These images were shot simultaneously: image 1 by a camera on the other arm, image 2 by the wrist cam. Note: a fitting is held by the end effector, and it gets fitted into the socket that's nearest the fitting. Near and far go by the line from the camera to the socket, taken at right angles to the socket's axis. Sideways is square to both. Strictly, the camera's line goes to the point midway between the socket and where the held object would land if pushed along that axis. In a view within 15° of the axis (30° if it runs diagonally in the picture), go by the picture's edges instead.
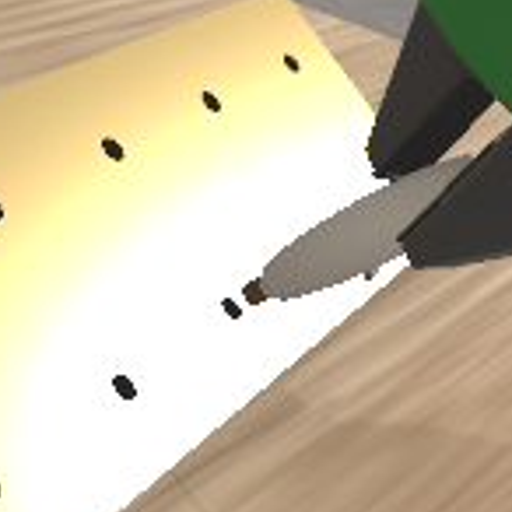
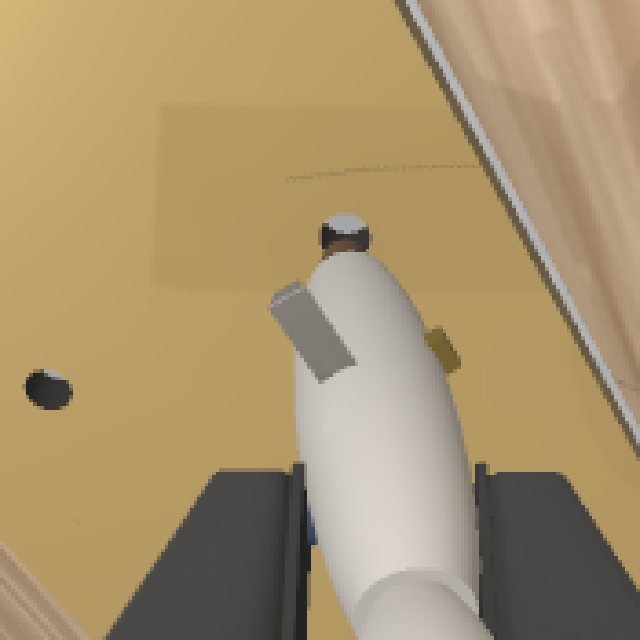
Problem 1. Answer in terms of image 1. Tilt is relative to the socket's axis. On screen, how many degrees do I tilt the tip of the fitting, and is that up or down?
7°, down

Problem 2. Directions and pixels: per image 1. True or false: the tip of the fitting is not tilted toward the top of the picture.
False
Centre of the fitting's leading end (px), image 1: (249, 295)
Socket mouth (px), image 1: (231, 308)
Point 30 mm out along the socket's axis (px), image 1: (367, 207)
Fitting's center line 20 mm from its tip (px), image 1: (349, 243)
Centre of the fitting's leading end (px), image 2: (344, 261)
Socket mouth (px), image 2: (345, 237)
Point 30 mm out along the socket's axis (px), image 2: (330, 451)
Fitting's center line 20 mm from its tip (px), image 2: (369, 385)
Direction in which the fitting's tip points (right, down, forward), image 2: [-0.11, -0.59, 0.80]
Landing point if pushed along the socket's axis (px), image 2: (346, 237)
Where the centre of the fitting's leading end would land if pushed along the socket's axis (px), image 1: (231, 308)

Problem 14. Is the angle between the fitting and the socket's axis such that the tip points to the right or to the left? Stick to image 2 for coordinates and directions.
Left

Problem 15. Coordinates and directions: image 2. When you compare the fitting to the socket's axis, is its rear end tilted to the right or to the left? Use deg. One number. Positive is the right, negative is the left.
+6
